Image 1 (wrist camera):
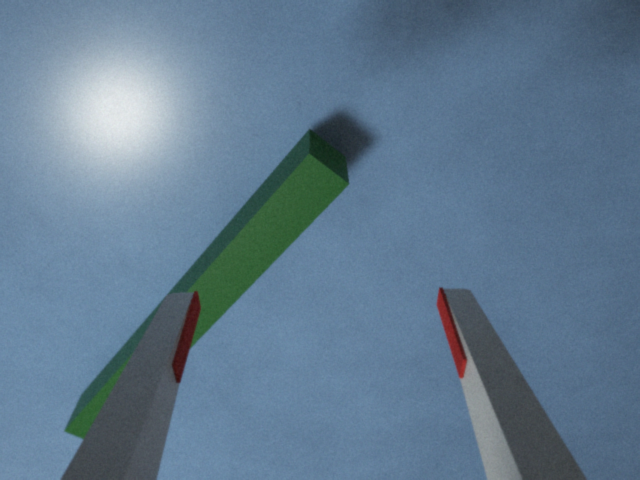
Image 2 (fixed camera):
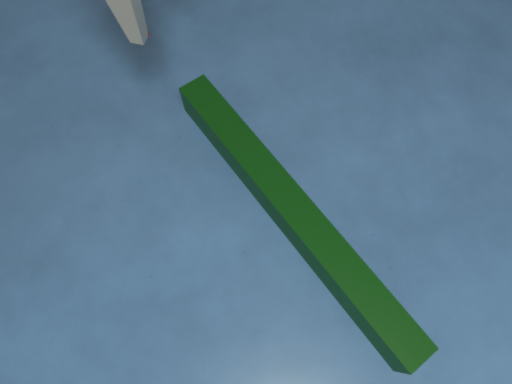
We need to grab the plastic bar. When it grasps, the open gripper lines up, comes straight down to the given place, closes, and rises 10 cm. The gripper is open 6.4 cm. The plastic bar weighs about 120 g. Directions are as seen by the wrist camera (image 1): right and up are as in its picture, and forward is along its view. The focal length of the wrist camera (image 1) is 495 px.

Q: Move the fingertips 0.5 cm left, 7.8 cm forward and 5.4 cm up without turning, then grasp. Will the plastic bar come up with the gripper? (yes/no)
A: no

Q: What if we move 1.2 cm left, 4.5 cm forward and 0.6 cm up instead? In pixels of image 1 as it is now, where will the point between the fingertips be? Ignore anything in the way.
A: (286, 265)

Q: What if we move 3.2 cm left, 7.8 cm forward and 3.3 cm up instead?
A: (243, 198)

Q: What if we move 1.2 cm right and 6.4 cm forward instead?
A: (348, 278)

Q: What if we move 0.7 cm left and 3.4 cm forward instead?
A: (296, 285)

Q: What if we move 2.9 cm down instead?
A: (318, 405)

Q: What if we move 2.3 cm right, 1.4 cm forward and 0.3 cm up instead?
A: (397, 280)

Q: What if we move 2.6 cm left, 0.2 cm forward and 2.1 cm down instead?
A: (224, 375)
